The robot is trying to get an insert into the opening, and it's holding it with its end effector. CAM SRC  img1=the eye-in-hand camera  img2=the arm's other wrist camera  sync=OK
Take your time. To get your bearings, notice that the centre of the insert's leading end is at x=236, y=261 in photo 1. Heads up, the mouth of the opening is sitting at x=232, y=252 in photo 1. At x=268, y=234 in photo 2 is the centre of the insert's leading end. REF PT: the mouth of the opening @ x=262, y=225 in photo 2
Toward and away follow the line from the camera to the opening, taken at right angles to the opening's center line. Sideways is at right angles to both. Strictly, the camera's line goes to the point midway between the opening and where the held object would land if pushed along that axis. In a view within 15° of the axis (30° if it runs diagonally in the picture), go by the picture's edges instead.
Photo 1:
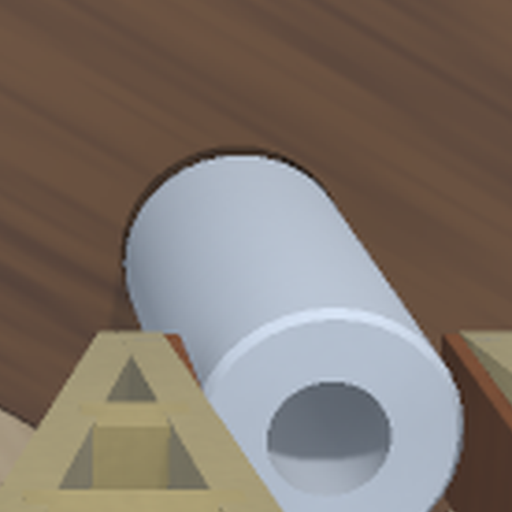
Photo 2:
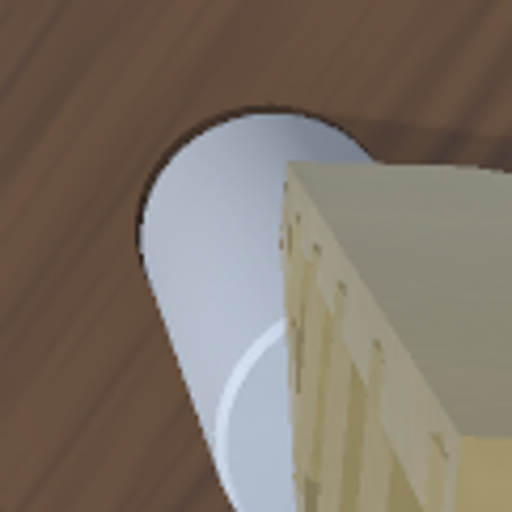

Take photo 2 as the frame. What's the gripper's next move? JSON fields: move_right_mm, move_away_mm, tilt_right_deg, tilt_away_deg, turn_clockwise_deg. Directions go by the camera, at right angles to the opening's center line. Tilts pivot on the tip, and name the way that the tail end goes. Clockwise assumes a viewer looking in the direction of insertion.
{"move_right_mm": -0.1, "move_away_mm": 0.0, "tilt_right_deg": 0, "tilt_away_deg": 0, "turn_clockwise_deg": 0}
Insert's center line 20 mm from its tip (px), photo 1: x=309, y=401
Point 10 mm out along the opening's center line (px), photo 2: x=299, y=299
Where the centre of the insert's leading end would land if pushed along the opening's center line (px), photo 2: x=264, y=225
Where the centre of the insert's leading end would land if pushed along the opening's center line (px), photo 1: x=232, y=253
